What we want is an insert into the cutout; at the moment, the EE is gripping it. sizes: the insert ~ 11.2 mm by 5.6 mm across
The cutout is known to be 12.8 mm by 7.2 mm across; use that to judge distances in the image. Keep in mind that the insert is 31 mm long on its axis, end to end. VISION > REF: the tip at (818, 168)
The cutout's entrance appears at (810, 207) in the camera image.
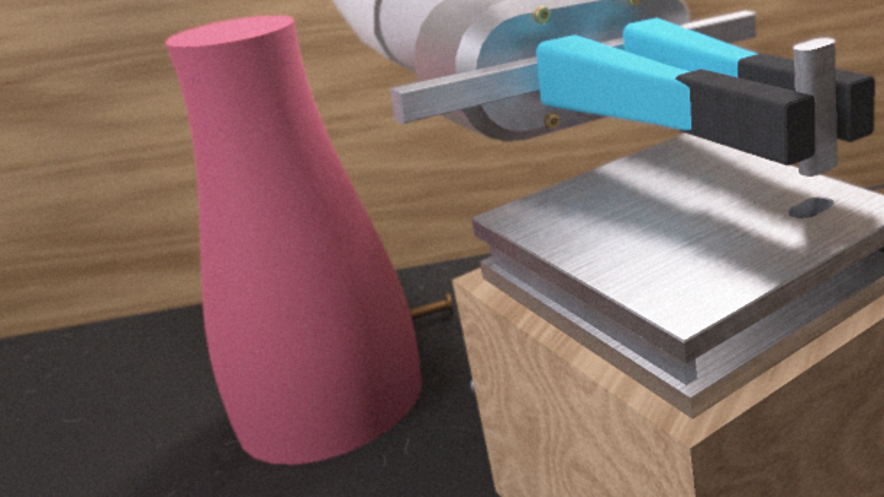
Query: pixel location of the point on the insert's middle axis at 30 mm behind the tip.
(814, 47)
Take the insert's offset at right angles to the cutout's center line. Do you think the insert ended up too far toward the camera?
Yes
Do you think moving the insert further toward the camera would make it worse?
Yes
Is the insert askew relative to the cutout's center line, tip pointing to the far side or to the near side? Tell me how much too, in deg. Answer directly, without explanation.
near side, 1°
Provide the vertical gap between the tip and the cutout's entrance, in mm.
11 mm
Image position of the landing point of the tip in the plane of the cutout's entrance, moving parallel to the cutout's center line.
(820, 210)
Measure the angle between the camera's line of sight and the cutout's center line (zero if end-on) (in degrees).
64°
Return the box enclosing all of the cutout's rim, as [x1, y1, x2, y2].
[788, 197, 833, 217]
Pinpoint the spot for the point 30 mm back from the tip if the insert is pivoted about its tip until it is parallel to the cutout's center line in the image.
(812, 47)
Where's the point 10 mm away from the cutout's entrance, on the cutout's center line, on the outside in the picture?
(809, 170)
